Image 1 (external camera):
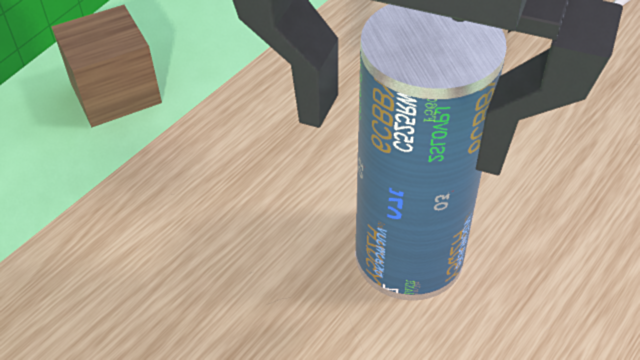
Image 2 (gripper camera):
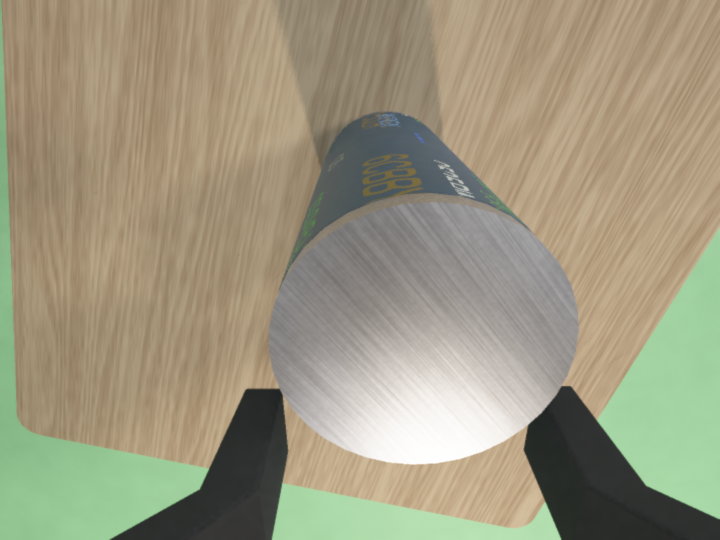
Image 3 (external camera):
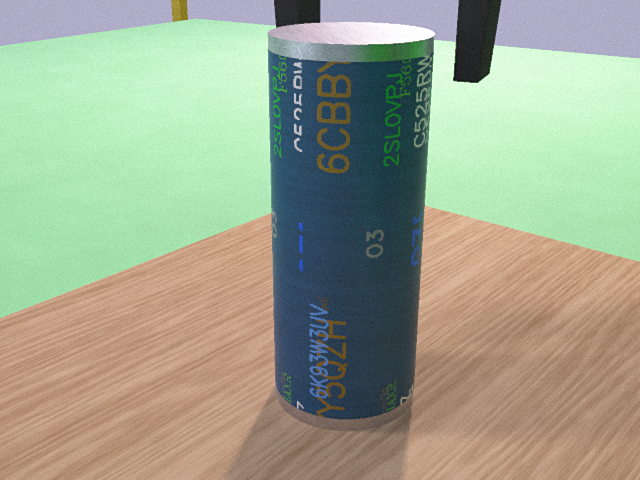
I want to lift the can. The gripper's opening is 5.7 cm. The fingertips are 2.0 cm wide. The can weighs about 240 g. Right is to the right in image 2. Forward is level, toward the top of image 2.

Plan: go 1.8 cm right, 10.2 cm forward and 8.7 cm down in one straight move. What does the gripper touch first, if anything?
The can
